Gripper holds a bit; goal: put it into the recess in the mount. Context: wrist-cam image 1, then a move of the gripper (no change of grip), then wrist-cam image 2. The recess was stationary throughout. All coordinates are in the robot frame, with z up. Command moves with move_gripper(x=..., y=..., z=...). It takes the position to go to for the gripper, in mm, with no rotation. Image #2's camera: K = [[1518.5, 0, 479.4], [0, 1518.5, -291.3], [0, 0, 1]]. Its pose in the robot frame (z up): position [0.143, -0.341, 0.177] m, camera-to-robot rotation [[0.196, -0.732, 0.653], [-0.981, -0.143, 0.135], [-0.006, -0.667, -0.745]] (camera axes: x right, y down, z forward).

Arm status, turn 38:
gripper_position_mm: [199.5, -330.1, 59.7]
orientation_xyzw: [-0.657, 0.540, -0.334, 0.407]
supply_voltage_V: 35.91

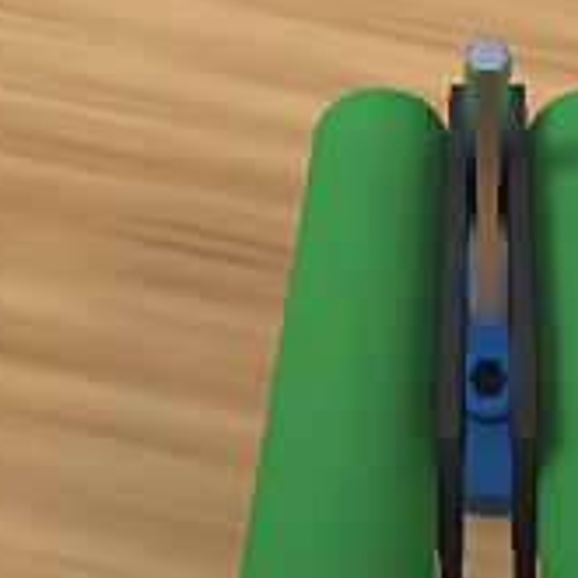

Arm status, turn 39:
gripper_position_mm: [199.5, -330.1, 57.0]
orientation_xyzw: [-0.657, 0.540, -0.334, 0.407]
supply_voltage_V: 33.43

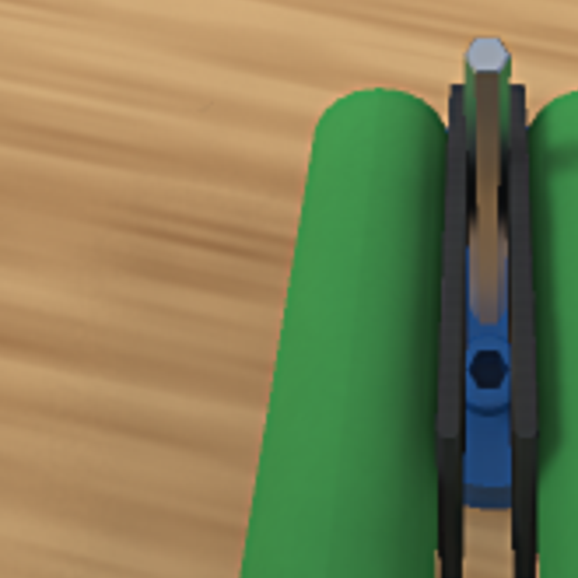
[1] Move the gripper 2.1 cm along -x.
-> move_gripper(x=178.5, y=-330.1, z=57.0)

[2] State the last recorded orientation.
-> [-0.657, 0.540, -0.334, 0.407]

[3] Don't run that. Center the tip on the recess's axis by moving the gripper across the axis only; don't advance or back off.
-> move_gripper(x=199.3, y=-330.1, z=57.0)

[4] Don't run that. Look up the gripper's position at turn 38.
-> [199.5, -330.1, 59.7]
